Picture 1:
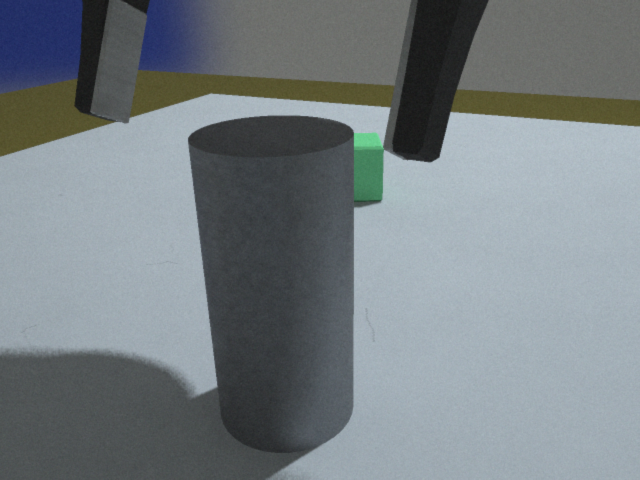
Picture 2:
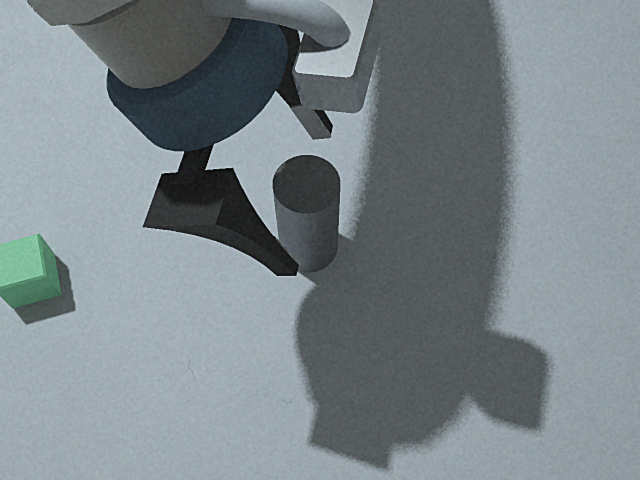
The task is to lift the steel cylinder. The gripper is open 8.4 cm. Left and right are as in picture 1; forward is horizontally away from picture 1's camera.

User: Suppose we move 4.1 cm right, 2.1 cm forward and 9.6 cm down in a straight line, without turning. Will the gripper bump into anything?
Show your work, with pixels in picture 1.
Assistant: Path of the gripper's tip: [233, 134] to [382, 386]
Height above the table: 8.2 cm to -1.4 cm
After 9.0 cm, a finger hits the table at [267, 323].
Answer: Yes.
